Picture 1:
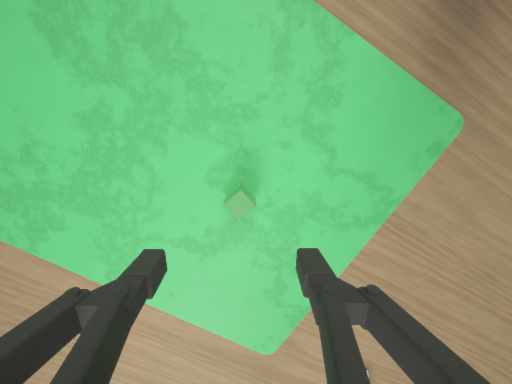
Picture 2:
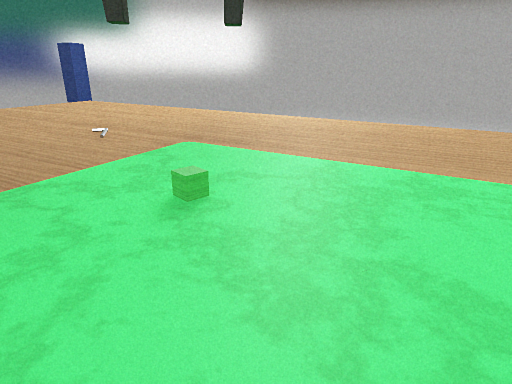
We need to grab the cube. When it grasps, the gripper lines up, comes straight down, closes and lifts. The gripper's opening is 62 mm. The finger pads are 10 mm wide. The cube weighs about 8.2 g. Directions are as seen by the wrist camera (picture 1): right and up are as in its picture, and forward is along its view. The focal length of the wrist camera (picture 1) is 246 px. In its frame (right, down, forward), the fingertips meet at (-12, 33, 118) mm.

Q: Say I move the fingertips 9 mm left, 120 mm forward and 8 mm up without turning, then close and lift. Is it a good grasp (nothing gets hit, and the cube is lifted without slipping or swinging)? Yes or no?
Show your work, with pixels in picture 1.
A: Open fingertips: (202, 217) and (266, 216)
Their height above the table: 6 mm
Way in: clear.
The fingers overlap it by 14 mm from their tips.
They meet a corner or a slope.
That's too steep for friction to hold.
Answer: No

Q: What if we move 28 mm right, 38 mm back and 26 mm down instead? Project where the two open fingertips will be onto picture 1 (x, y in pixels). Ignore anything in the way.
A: (209, 371) and (398, 368)

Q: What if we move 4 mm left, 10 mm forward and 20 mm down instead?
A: (166, 293) and (286, 291)

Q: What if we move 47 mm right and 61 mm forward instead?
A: (262, 236) and (347, 236)

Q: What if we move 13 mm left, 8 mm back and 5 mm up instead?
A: (131, 253) and (270, 252)

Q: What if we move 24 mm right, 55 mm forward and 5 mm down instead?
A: (229, 245) and (317, 245)

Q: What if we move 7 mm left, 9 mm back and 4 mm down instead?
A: (144, 275) and (284, 274)

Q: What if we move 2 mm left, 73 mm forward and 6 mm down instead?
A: (198, 241) and (278, 241)

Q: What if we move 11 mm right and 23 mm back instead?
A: (173, 276) and (333, 275)
